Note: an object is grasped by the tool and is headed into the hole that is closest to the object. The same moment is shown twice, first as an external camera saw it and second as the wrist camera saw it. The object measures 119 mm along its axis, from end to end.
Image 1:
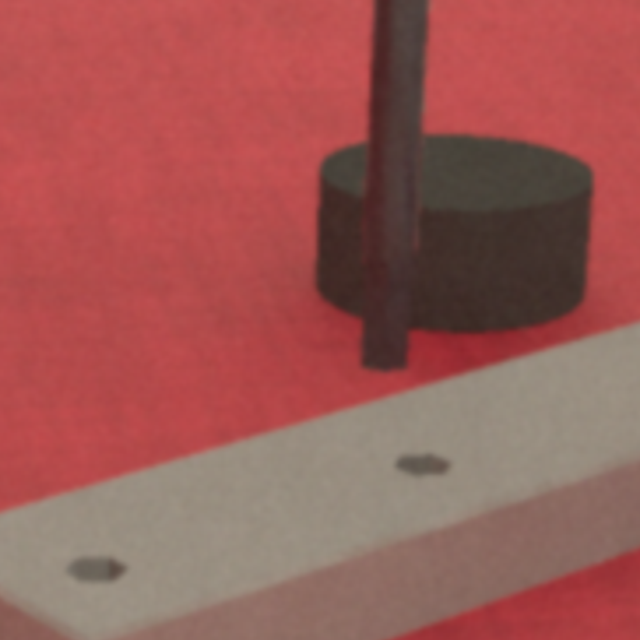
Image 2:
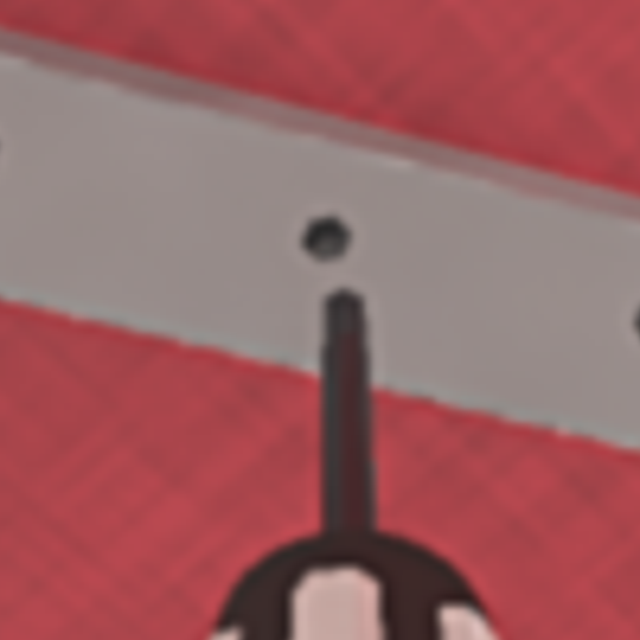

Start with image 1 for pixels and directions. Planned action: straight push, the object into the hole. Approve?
No. Tilt the object's back end 7° nearer to the camera, pivoting on its tip. Roll it 17° clockwise, as seen from its back end. Shift the object 3.8 mm to the right and 1.2 mm nearer to the camera. Then guide it straight in.
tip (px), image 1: [383, 366]
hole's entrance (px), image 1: [423, 465]
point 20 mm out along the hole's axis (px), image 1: [434, 247]
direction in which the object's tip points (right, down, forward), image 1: [-0.01, 0.95, 0.30]
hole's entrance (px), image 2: [326, 239]
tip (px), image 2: [344, 308]
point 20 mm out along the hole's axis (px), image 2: [349, 317]
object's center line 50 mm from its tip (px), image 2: [350, 596]
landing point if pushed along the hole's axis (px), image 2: [334, 275]
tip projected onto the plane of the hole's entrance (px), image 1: [379, 458]
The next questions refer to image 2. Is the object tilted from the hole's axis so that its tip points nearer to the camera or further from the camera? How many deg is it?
nearer, 1°
